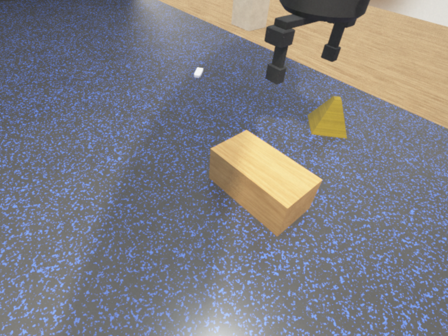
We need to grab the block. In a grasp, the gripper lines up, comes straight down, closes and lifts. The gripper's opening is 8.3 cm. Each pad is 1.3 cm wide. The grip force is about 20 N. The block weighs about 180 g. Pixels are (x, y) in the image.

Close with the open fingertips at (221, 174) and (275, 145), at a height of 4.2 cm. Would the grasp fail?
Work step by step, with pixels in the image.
Way in: clear.
The fingers overlap it by 0.5 cm from their tips.
Width at the pads: 5.9 cm
Once gripped, the pads press on it head-on.
Weight: about 180 g
Center of mass: (260, 178), 1.8 cm horizontally from the middle of where it's gripped
The pads can hold that.
Answer: No.
